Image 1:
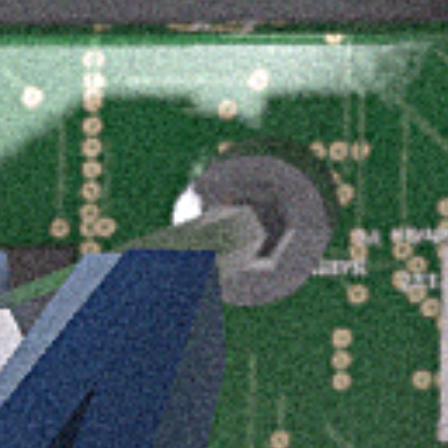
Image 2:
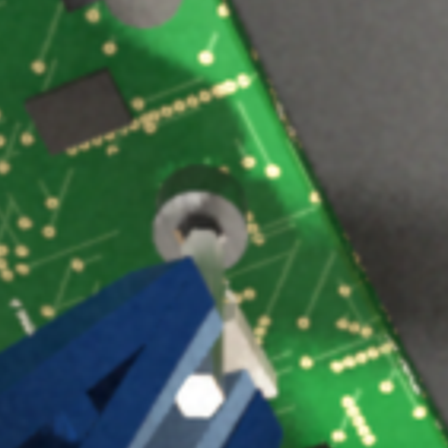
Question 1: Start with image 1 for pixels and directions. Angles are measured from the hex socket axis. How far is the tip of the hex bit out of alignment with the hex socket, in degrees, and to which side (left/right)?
9 degrees, right
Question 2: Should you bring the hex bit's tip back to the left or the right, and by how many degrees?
The left, 9°
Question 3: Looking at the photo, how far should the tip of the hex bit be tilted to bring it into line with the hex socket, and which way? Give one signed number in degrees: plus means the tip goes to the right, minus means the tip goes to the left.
-9°
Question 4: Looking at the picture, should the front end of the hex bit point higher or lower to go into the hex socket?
higher
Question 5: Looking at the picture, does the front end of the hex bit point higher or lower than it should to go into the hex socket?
lower
